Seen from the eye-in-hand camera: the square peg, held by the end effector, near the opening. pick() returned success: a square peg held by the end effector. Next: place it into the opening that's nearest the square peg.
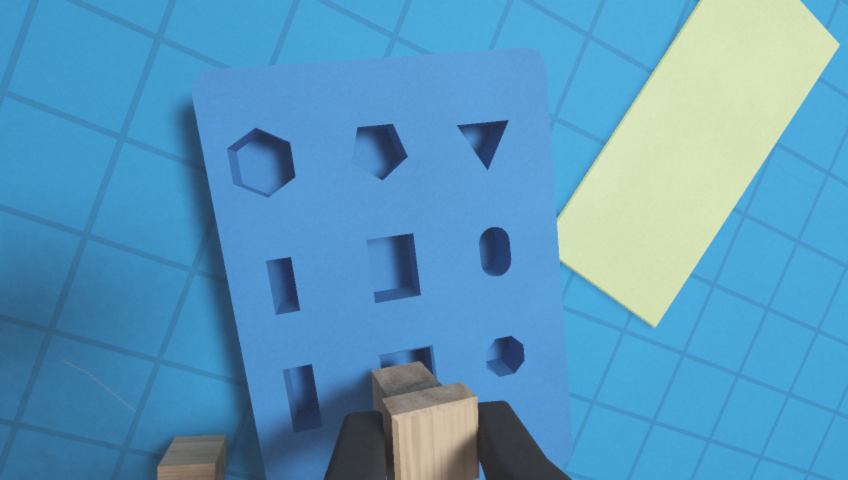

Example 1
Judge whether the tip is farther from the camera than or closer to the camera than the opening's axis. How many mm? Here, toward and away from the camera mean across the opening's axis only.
farther, 1.7 mm
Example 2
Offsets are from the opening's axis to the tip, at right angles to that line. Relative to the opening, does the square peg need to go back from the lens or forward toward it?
Forward toward the lens, 1.7 mm.
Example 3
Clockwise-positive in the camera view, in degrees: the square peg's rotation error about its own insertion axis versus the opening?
5°
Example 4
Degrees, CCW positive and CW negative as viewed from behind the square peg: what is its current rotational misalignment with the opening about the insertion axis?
-5°
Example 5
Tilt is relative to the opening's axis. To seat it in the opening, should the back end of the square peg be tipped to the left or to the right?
left
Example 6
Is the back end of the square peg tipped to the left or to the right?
right
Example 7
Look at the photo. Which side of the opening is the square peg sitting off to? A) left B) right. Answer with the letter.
A
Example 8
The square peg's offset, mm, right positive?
-4.0 mm
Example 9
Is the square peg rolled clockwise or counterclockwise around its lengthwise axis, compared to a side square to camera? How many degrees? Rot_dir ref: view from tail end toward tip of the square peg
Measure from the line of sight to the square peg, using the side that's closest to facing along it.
clockwise, 29 degrees
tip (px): (397, 389)
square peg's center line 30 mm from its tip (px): (439, 451)
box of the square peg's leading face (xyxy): [371, 361, 422, 418]
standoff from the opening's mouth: 1.2 mm
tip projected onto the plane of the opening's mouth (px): (396, 387)
